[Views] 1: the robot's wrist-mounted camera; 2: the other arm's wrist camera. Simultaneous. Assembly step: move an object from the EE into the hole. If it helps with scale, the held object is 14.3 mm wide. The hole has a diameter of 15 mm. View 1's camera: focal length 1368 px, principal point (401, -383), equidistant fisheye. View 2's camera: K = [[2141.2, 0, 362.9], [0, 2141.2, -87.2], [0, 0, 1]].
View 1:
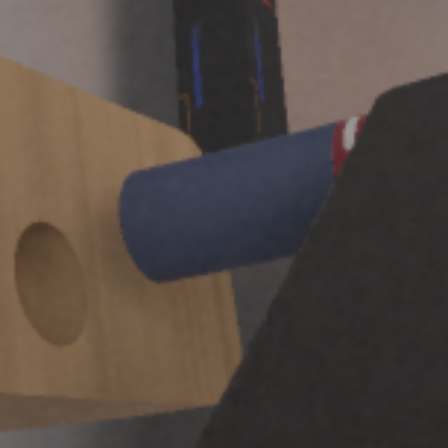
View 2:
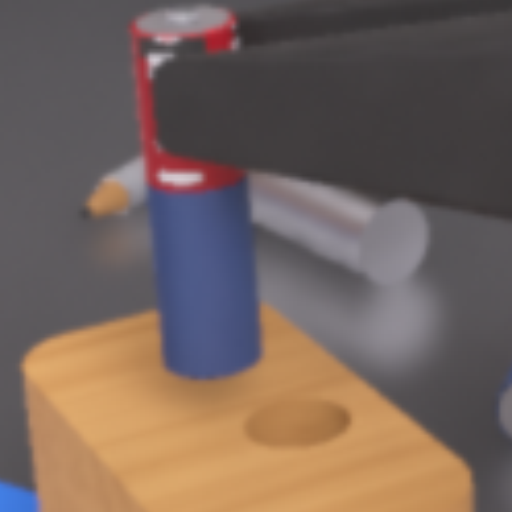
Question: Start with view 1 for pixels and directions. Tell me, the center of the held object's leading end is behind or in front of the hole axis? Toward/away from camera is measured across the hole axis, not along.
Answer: behind
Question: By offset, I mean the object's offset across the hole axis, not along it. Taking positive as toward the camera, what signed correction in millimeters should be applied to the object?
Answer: +12.6 mm
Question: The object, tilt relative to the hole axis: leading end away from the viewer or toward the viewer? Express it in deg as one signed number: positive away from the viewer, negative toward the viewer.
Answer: 0
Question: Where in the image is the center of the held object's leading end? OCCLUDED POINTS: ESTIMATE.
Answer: (147, 227)
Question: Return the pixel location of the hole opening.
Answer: (52, 284)
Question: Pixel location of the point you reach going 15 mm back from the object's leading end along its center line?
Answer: (257, 203)
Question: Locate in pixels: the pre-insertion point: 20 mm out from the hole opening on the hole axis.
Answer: (204, 255)
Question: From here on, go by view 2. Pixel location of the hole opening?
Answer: (297, 422)
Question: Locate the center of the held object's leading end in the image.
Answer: (213, 358)
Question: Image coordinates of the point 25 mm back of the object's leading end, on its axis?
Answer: (198, 192)
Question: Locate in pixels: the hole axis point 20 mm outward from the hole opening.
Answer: (286, 289)
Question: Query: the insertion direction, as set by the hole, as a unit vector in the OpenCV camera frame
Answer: [0.07, 0.97, 0.23]
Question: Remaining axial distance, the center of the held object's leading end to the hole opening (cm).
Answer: 0.72 cm
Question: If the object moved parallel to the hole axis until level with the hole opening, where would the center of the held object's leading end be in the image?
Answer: (217, 405)
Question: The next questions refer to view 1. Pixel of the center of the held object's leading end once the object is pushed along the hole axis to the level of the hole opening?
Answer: (97, 237)
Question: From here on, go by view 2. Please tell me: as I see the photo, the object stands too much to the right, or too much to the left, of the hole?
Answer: Too much to the left
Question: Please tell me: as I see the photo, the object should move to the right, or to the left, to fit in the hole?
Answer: To the right
